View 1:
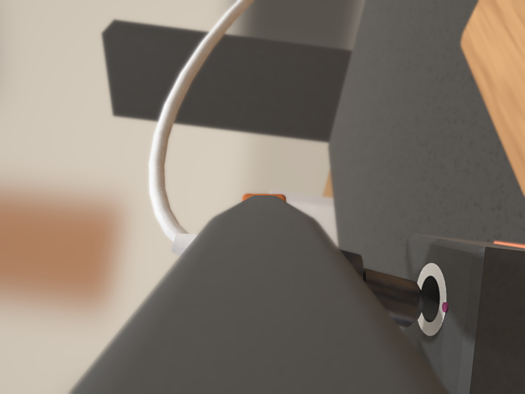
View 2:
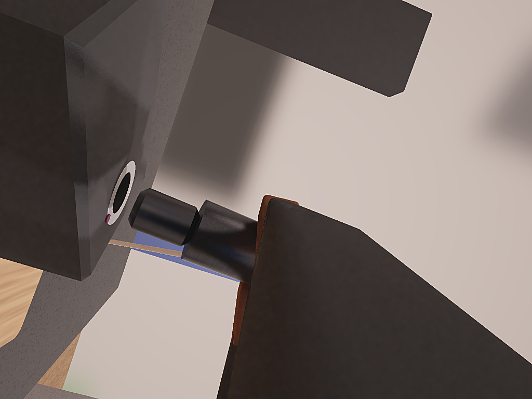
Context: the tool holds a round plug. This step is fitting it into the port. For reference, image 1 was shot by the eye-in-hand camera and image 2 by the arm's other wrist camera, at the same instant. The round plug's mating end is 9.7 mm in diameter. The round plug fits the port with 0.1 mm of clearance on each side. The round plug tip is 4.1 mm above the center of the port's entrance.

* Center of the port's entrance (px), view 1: (429,298)
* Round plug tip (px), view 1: (416,305)
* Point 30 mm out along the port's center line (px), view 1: (292,283)
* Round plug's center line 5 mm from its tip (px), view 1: (392,299)
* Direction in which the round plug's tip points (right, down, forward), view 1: [0.97, 0.25, 0.00]
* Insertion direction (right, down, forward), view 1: [0.99, 0.12, 0.03]
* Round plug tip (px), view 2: (134,205)
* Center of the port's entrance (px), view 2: (121,192)
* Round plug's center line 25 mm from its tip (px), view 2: (237,246)
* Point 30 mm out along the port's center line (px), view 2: (246,233)
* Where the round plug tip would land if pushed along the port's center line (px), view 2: (115,199)
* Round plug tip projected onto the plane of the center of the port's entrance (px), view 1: (435,307)
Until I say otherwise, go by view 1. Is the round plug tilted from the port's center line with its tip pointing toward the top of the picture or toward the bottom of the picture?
Down
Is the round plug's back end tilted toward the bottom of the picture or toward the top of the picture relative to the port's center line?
Up
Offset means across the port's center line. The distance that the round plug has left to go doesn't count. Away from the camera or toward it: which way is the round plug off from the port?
toward
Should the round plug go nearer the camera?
No
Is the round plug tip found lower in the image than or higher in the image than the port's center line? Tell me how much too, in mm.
Lower, 1.8 mm
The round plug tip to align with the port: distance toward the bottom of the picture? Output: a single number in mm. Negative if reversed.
-1.8
